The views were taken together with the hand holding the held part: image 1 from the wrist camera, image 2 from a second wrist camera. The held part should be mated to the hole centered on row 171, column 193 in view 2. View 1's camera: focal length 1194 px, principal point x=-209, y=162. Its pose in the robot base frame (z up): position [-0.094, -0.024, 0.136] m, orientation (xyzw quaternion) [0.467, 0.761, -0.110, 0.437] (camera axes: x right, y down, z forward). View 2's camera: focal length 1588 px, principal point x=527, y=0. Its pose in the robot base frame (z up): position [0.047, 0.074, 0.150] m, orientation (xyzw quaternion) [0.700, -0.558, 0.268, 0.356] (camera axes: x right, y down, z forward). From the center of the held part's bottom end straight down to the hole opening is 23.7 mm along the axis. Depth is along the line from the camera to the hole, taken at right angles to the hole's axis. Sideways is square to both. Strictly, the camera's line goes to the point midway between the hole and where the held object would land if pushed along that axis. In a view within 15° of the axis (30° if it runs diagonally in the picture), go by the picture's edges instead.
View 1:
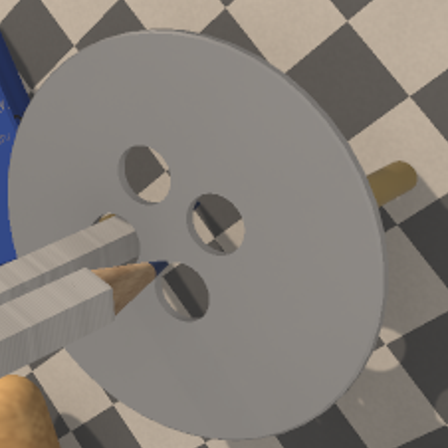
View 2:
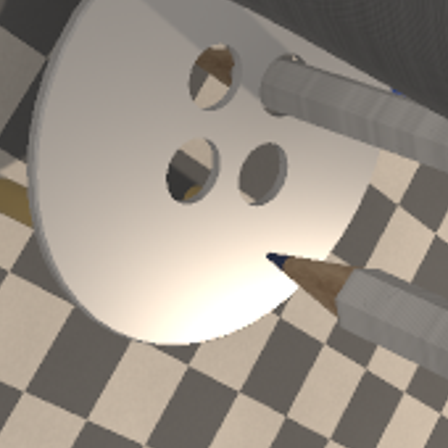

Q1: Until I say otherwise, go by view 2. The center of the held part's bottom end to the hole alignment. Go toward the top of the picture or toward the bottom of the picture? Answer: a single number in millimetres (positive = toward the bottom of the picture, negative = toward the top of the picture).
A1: -6.6

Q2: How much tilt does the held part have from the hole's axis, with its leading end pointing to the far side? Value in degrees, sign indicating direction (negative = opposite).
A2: -1

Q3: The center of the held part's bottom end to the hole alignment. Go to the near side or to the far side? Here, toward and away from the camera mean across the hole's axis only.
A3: far side

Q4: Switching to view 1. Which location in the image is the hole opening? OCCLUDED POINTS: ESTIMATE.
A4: x=214, y=224

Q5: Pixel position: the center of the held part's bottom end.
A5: x=165, y=263

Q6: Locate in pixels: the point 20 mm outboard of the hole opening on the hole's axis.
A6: x=137, y=262

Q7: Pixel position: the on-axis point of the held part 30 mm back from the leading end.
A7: x=23, y=330

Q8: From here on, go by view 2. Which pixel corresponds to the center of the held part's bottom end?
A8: x=268, y=255

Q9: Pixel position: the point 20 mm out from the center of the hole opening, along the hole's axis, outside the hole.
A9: x=287, y=209

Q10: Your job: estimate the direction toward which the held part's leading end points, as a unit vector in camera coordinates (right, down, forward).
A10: [-0.77, -0.22, 0.60]

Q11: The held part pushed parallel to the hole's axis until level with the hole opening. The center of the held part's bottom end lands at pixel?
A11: x=156, y=206

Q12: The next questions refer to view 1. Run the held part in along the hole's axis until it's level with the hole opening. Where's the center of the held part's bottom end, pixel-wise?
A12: x=257, y=217

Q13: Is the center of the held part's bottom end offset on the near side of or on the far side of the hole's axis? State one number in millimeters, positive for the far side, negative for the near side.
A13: -7.4

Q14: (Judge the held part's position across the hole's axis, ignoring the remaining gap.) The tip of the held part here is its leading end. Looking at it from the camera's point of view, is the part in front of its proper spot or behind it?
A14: front
